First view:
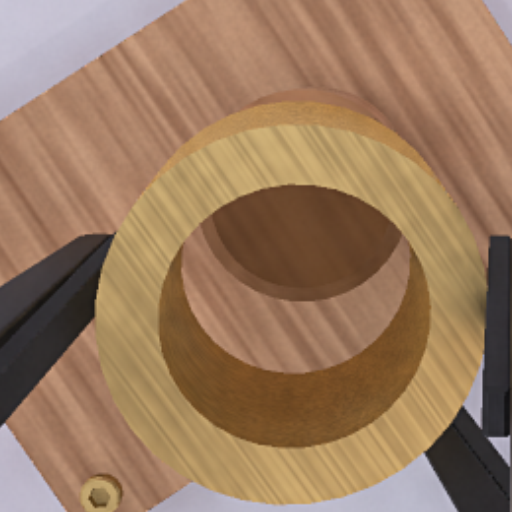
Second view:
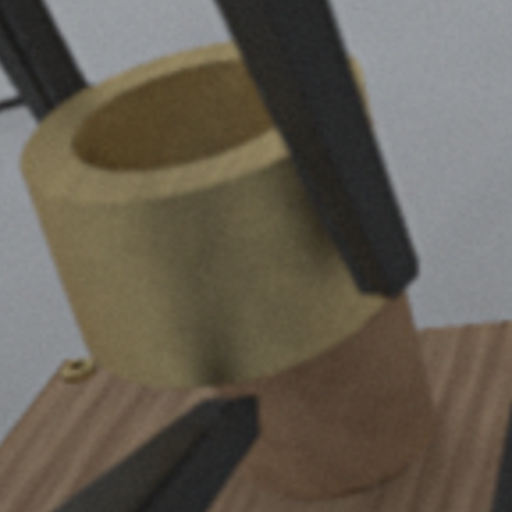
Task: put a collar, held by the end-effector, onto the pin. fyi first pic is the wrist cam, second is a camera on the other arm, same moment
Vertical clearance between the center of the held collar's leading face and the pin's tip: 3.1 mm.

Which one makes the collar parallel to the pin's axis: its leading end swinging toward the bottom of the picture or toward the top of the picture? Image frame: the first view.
down

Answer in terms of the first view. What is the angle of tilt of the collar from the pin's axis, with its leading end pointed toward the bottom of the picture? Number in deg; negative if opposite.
-4

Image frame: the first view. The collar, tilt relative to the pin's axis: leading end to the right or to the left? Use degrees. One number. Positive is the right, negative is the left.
-5

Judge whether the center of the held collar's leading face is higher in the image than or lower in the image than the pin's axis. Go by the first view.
lower

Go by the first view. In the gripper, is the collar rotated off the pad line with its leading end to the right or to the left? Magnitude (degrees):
left, 10°
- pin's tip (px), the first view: (301, 197)
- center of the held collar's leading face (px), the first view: (297, 263)
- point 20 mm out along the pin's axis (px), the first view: (282, 220)
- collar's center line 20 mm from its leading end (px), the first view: (296, 312)
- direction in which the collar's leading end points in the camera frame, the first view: [-0.14, -0.10, 0.98]
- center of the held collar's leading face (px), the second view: (239, 287)
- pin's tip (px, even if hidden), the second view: (294, 284)
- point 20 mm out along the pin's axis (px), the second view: (252, 122)
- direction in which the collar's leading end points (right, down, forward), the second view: [0.12, 0.84, 0.52]
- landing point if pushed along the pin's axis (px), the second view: (246, 311)
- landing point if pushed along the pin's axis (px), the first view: (300, 258)
